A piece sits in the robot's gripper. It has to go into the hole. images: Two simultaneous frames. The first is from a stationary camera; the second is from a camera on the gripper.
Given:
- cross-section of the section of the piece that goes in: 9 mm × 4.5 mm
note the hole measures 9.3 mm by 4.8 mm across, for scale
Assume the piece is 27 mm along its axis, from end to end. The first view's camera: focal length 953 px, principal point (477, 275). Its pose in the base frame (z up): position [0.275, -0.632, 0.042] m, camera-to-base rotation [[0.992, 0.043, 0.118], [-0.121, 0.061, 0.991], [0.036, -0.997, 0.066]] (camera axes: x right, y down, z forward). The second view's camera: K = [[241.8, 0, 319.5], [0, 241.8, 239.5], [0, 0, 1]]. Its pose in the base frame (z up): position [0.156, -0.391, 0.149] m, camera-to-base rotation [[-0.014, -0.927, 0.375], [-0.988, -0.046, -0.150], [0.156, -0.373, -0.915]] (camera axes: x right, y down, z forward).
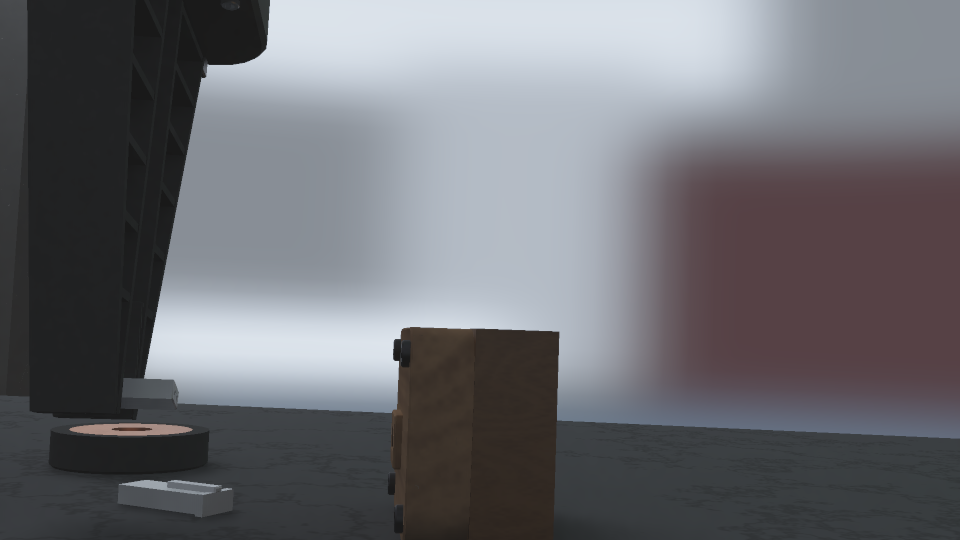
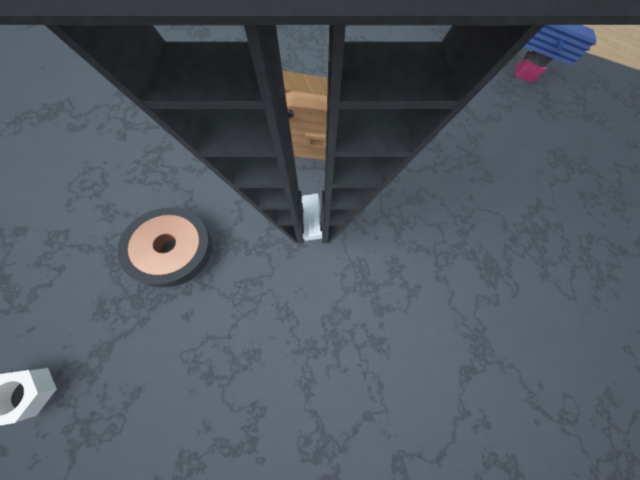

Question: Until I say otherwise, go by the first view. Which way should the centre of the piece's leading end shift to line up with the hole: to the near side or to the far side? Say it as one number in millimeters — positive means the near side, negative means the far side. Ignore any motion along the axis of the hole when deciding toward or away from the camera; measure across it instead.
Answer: +4.2
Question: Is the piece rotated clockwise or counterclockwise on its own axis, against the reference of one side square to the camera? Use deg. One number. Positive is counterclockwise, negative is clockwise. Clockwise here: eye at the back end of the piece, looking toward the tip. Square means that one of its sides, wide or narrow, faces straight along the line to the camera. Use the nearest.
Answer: +17
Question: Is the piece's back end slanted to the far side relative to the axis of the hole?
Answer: No
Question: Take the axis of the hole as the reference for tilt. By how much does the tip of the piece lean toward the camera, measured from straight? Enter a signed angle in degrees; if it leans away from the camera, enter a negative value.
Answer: -3°
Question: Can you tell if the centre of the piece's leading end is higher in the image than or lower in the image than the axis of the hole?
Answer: Higher
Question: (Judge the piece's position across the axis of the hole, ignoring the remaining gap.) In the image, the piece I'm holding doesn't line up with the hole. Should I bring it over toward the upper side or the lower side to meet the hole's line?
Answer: lower
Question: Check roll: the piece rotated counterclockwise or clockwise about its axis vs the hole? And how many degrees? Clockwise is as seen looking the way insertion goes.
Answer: Counterclockwise, 21 degrees
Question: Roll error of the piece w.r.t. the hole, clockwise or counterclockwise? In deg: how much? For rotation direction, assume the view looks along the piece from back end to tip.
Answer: Counterclockwise, 21 degrees
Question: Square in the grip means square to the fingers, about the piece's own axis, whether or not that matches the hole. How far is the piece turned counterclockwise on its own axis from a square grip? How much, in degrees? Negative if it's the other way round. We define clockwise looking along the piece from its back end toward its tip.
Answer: +12
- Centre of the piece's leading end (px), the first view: (175, 395)
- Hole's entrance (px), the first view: (392, 438)
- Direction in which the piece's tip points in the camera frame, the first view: [0.98, 0.05, 0.17]
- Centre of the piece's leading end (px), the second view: (310, 196)
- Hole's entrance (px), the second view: (316, 142)
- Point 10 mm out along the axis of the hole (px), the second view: (316, 153)
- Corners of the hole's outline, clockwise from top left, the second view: (310, 139), (323, 140), (322, 145), (309, 144)
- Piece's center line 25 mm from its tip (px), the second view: (313, 235)
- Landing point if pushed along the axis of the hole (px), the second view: (310, 132)
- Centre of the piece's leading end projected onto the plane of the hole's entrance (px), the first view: (393, 401)
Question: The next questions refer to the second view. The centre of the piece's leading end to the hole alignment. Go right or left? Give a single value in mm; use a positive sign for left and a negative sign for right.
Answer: -3.8
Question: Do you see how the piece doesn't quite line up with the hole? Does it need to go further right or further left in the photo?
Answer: It needs to go further right.
